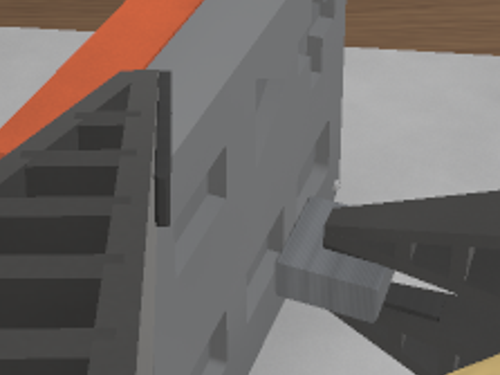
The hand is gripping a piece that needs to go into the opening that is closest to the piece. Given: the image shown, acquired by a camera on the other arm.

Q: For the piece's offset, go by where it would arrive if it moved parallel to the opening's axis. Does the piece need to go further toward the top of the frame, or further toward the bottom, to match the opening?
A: Further toward the top
